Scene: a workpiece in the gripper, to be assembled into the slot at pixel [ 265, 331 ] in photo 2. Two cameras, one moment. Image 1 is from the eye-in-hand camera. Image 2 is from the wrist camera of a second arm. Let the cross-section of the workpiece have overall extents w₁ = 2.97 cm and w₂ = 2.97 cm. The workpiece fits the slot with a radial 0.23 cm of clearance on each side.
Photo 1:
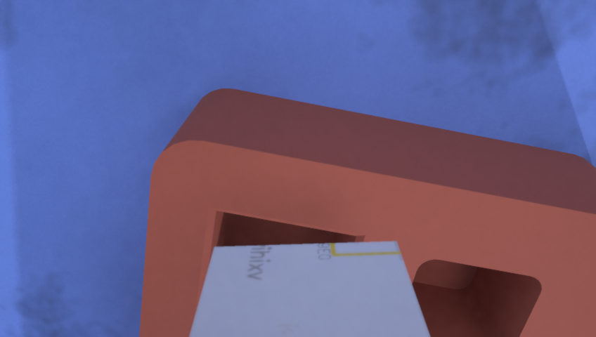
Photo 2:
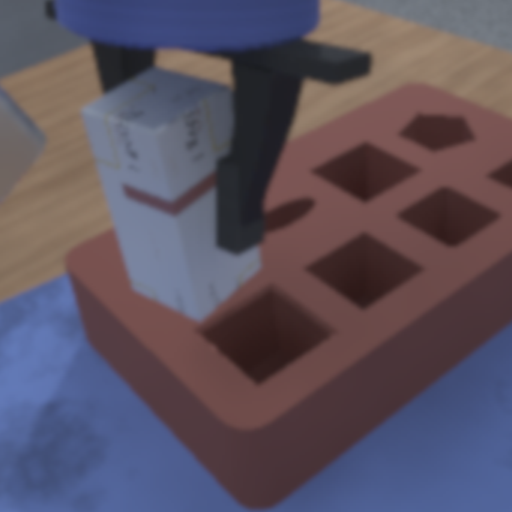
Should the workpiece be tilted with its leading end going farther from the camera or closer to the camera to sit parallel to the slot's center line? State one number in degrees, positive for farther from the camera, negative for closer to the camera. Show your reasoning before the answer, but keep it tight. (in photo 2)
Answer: If it were straight, the workpiece would be seen about 51° from end-on
It's seen about 52° from end-on
Its tail end leans 52 - 51 = 1° farther from the camera, so its leading end points closer to the camera
So: 1

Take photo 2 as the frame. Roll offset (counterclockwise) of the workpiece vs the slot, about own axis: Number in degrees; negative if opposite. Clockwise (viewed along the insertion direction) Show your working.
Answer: Across its leading end, its midline runs from (167, 305) to (226, 255)
Matched to the slot, that would run from (161, 301) to (232, 258)
So it's rolled about 13° counterclockwise
So: 13

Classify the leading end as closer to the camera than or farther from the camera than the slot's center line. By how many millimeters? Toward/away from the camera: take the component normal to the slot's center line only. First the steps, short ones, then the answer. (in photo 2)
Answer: Photo 2: leading end at (197, 279), slot at (265, 331)
Photo 1: leading end at (307, 314), slot at (274, 284)
Let g be the gap along the axis, d the offset away from photo 2's camera, and s the offset to the right in photo 2
s ≈ -20.1 mm
In photo 2 it looks 19.0 mm out along the axis: 0.72 g + 0.69 d + 0.03 s = 19.0
In photo 1 it looks 6.5 mm across the axis (right is positive): 0.82 d - 0.57 s = 6.5
Solving: g = 33.0 mm, d = -6.0 mm
So: 6.0 mm closer
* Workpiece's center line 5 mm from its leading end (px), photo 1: (308, 334)
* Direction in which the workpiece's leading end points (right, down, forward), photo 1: [0.00, -0.39, 0.92]
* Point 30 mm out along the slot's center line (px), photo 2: (257, 265)
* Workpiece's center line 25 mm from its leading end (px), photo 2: (183, 216)
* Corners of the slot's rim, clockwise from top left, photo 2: (198, 330), (272, 286), (333, 332), (257, 382)
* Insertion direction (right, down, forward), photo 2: [0.06, 0.81, 0.58]
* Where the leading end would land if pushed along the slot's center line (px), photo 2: (210, 352)
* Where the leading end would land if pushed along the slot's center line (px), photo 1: (310, 219)
